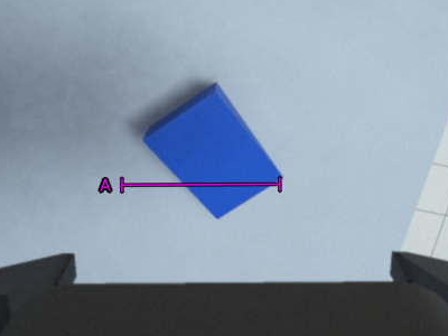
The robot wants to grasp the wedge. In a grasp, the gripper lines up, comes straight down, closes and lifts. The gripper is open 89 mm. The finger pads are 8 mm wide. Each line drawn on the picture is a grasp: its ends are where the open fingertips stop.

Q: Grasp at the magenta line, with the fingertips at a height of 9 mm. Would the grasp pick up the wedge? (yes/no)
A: no
